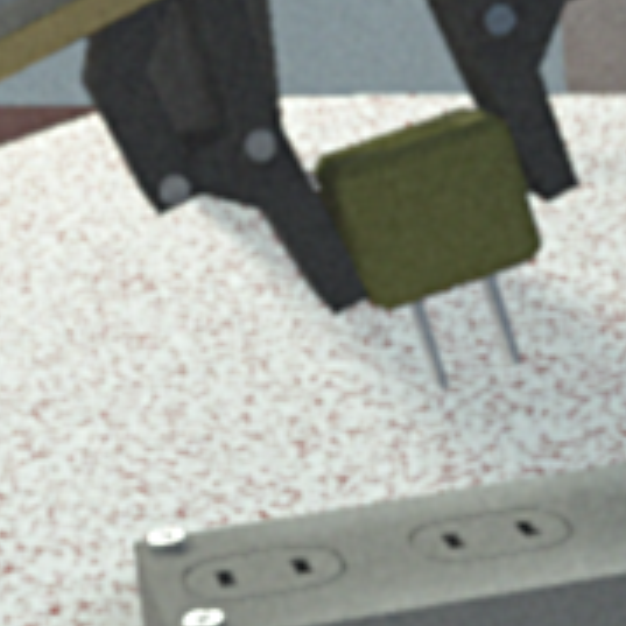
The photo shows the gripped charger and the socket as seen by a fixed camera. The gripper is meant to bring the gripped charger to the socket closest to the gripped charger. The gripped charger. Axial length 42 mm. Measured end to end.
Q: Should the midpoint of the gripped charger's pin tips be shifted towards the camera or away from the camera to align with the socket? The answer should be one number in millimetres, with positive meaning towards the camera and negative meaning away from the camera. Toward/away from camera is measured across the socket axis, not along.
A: +4
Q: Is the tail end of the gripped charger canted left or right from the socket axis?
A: Left
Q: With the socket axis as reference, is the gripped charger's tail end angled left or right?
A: Left
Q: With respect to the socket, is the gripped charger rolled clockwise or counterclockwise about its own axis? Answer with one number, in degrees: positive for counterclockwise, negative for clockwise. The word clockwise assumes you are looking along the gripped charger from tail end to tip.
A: 0
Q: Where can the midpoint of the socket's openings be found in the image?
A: (490, 534)
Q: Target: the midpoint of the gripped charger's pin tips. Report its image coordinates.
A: (477, 374)
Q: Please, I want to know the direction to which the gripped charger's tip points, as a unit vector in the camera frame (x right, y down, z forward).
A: [0.30, 0.94, 0.17]
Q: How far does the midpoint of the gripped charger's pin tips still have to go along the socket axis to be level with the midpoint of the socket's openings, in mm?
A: 27 mm
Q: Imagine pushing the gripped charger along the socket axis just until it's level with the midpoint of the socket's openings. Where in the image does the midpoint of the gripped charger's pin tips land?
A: (491, 526)
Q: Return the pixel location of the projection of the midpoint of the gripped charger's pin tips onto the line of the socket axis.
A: (476, 381)
